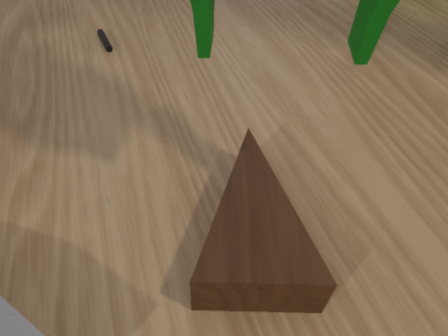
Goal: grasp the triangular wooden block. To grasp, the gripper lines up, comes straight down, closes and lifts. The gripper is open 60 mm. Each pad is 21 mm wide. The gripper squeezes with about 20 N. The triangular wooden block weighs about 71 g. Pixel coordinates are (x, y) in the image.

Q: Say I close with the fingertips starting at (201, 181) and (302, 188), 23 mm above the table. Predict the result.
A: It's held firmly, and lifts cleanly.
